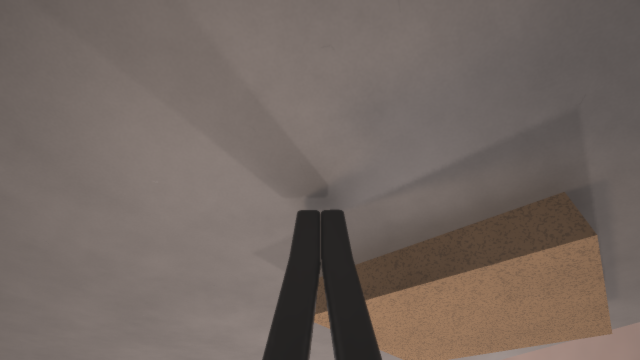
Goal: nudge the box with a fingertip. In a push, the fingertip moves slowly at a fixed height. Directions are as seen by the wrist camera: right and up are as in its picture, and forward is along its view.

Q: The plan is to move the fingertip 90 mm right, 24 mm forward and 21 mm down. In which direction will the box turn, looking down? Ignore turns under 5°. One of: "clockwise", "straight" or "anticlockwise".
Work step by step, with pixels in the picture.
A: The push goes from (320, 217) to (501, 254).
In the picture, it goes mostly right.
The center of mass is at (463, 309). Projected to the push's height, it's at (461, 301).
The push's line passes above the center of mass.
Pushing right, above the center of mass, turns it clockwise.
Answer: clockwise
